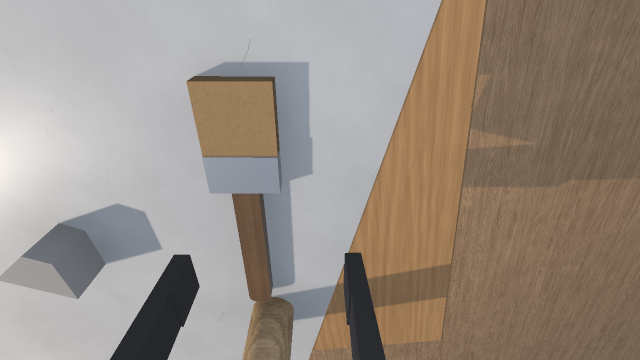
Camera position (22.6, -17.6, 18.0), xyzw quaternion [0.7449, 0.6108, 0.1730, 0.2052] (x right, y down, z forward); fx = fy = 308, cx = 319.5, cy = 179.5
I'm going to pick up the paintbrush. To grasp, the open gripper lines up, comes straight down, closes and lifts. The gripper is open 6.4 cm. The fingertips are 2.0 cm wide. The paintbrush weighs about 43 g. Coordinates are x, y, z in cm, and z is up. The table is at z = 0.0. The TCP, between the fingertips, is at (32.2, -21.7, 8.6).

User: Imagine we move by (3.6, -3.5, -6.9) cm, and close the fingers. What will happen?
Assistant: The fingers miss it, and close on air.

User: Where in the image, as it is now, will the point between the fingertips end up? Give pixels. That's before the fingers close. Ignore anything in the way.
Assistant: (248, 237)

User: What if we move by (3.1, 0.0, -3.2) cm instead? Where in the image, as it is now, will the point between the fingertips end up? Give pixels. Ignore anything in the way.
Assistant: (292, 263)

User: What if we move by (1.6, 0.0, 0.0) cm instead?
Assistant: (280, 293)

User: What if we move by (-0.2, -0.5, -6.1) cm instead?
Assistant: (274, 189)

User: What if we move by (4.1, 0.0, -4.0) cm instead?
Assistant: (297, 266)
